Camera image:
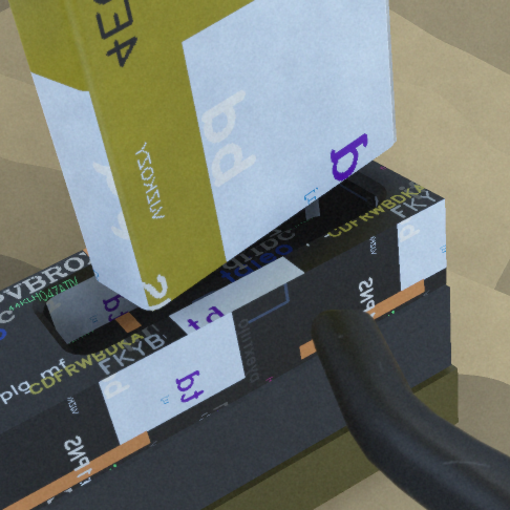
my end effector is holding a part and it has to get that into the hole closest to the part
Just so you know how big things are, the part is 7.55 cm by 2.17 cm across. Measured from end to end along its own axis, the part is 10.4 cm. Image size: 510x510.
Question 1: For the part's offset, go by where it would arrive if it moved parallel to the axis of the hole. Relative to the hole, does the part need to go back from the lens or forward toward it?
Forward toward the lens, 3 mm.
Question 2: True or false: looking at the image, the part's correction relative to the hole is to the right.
False
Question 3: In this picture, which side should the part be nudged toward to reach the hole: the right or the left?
It should be nudged toward the left.
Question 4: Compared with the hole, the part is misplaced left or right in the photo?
Right
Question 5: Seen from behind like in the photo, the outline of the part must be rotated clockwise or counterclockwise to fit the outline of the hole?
clockwise
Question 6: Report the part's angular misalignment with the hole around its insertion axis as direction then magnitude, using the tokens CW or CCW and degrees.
CCW 11
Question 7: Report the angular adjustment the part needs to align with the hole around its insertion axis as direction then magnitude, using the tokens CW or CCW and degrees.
CW 11
